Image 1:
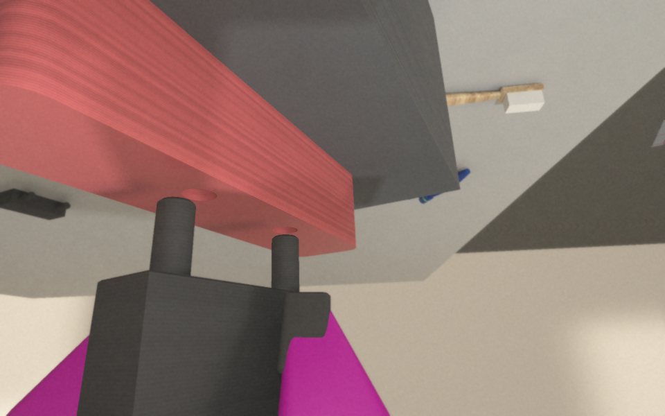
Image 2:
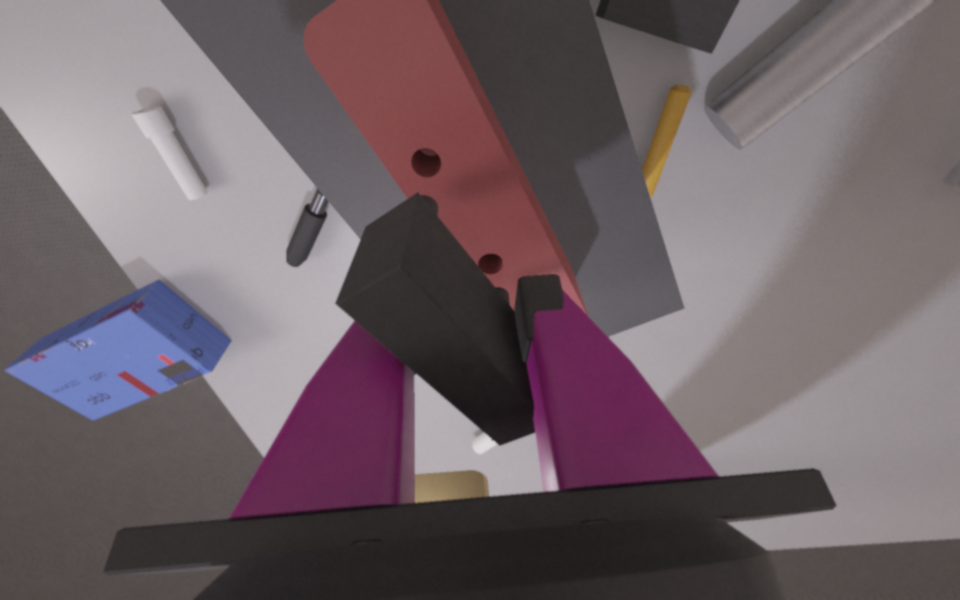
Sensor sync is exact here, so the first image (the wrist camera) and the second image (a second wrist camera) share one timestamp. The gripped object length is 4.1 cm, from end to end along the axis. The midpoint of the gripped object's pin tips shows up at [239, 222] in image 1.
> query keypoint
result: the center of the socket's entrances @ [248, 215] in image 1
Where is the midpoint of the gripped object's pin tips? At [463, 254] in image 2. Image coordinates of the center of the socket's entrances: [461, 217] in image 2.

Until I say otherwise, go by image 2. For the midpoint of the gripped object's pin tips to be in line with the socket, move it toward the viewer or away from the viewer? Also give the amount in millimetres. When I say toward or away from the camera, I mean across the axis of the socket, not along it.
toward, 8.5 mm
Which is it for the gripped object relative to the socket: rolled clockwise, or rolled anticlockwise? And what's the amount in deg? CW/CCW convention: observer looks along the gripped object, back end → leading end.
anticlockwise, 5 degrees
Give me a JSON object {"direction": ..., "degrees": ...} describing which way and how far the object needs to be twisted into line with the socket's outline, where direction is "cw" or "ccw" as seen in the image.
{"direction": "cw", "degrees": 5}
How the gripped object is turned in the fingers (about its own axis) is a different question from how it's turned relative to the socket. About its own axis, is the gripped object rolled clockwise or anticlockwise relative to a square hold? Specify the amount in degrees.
anticlockwise, 32 degrees
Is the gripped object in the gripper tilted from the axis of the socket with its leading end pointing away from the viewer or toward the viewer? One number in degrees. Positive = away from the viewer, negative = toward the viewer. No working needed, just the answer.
-1
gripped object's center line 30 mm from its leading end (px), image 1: [234, 364]
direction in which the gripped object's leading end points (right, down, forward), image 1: [-0.04, -0.94, 0.34]
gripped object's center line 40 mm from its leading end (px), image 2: [460, 370]
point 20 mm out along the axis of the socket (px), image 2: [459, 260]
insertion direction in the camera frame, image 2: [-0.02, -0.61, 0.79]
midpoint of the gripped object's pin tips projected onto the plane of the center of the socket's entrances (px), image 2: [463, 245]
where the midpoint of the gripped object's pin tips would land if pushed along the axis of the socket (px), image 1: [240, 203]
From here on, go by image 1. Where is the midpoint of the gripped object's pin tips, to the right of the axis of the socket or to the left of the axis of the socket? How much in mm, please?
left, 2.1 mm
